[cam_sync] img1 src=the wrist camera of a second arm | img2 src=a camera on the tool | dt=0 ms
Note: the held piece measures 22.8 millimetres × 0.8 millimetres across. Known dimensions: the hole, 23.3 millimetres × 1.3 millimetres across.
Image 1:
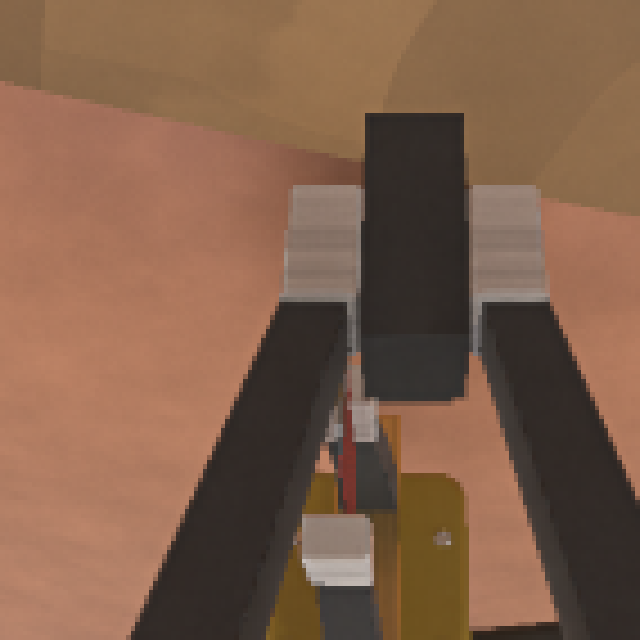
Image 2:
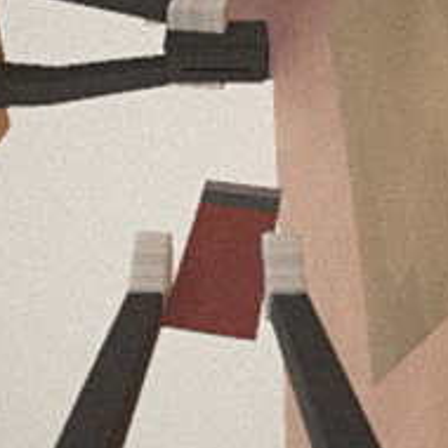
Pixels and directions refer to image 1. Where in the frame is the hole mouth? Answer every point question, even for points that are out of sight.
(414, 304)
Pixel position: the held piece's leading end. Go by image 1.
(340, 374)
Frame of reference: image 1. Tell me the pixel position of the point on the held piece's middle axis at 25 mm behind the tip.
(347, 447)
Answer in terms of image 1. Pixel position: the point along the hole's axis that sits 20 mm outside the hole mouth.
(414, 363)
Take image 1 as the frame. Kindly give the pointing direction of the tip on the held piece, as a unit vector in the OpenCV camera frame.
[0.00, -0.80, -0.60]
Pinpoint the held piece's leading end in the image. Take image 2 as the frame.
(244, 185)
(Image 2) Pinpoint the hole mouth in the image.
(216, 70)
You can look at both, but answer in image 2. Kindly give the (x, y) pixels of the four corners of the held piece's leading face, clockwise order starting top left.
(206, 179), (282, 188), (282, 190), (206, 181)
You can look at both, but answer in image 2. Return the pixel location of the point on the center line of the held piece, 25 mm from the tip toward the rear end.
(228, 247)
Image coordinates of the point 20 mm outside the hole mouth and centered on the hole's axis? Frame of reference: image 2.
(216, 103)
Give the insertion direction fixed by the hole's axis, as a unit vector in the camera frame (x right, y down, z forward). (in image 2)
[-0.02, -0.65, 0.76]
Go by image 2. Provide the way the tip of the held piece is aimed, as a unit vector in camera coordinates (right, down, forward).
[0.17, -0.63, 0.76]
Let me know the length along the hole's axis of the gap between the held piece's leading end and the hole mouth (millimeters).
41.8
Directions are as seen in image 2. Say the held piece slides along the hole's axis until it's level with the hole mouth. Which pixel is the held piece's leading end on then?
(240, 104)
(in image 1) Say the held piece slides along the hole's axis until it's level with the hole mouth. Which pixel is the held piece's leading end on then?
(326, 257)
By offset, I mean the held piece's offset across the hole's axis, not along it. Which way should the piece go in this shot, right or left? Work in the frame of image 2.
It should go left.
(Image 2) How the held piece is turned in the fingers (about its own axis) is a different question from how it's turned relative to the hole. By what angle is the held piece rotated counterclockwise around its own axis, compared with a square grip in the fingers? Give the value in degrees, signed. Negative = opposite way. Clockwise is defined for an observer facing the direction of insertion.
1
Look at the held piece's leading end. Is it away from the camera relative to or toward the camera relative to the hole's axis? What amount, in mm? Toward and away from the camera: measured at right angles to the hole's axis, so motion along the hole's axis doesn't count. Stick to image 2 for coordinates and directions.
14.0 mm away
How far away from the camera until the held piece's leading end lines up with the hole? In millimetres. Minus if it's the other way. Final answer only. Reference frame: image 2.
-14.0
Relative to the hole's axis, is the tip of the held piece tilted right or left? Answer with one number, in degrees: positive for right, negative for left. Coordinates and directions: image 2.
11
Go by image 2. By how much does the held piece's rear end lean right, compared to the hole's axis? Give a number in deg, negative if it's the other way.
-11
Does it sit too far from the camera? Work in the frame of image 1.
Yes.
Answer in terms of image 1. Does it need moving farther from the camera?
No.
